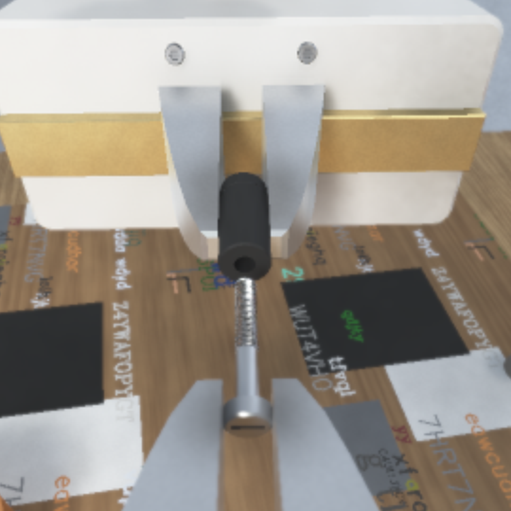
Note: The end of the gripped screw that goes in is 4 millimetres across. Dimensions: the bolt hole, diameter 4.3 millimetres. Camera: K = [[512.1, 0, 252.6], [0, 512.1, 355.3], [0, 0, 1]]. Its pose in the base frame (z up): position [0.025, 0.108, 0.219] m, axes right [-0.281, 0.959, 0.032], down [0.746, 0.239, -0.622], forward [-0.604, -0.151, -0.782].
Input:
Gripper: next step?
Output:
Move the gripped screw 2.6 mm further from the camera. Then guide it straight in.
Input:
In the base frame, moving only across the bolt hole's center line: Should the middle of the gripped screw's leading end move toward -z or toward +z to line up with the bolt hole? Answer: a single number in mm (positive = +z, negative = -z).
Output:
-2.6
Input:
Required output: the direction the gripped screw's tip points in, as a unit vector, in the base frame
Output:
[-0.95, -0.30, 0.02]
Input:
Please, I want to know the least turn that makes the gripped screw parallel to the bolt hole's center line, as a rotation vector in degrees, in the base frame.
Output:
[0, 0, 0]
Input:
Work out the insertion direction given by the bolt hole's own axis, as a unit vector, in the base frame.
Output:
[-0.95, -0.30, 0.02]
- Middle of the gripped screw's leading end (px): (245, 284)
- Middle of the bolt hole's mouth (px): (244, 264)
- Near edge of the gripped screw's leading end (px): (245, 276)
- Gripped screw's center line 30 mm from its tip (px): (248, 426)
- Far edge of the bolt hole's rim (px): (245, 272)
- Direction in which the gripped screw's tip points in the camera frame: [-0.02, -0.80, 0.60]
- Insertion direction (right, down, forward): [-0.02, -0.80, 0.60]
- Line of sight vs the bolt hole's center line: 42.8°
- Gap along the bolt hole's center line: 8.2 mm
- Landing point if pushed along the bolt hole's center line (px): (244, 254)
